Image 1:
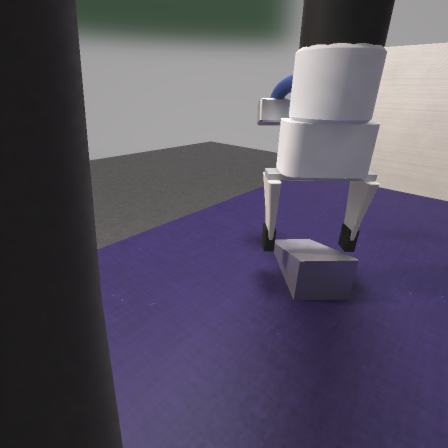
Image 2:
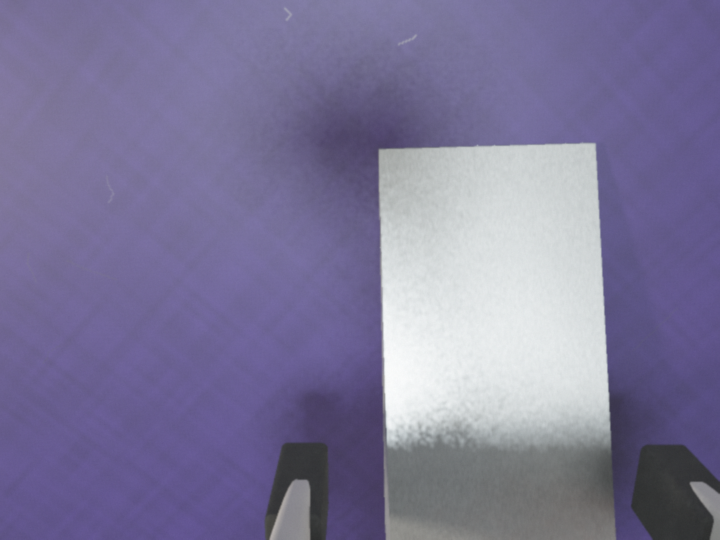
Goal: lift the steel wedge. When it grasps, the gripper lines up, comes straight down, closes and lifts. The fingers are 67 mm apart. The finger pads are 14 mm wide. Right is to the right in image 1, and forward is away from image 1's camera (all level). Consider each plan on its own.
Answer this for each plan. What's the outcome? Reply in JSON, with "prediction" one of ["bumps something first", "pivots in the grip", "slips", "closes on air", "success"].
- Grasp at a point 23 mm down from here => {"prediction": "success"}
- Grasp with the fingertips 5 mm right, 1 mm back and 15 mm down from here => {"prediction": "success"}
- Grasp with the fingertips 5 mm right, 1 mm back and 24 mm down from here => {"prediction": "success"}
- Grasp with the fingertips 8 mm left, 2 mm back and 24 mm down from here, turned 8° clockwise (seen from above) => {"prediction": "bumps something first"}
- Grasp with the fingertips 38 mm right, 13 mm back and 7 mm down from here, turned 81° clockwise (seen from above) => {"prediction": "slips"}
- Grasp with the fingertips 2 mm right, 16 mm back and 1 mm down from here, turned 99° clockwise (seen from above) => {"prediction": "slips"}
